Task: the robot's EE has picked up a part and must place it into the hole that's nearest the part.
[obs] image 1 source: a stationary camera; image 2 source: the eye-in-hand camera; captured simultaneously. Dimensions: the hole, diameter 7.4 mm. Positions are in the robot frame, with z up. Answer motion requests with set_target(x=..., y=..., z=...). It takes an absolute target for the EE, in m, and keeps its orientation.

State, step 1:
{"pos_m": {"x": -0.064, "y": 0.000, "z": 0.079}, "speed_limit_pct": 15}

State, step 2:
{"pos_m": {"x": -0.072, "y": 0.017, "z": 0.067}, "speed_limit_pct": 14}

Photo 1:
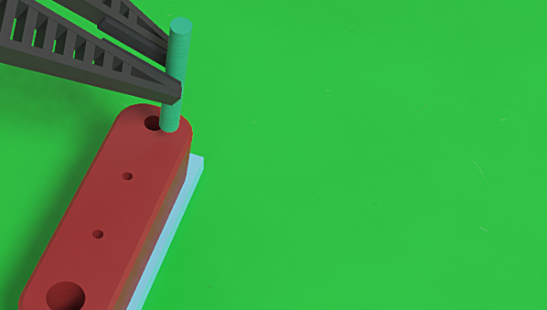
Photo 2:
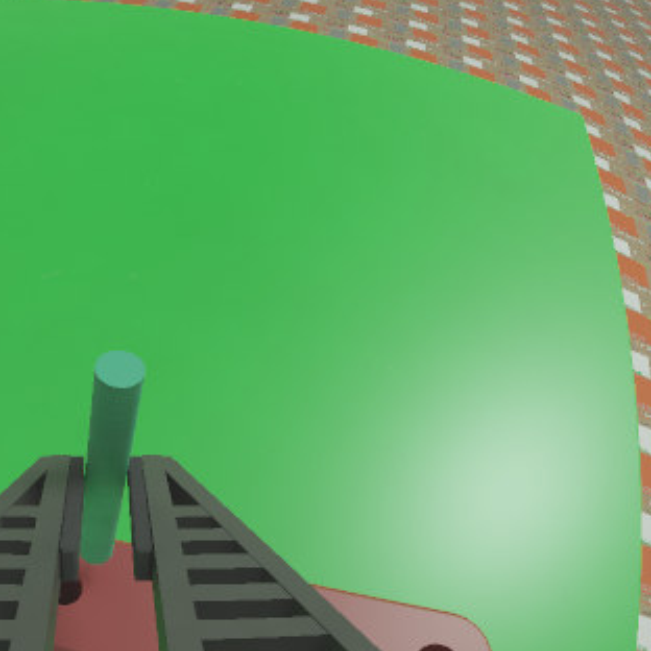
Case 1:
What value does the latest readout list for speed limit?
14%

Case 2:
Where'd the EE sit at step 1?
{"x": -0.064, "y": 0.000, "z": 0.079}
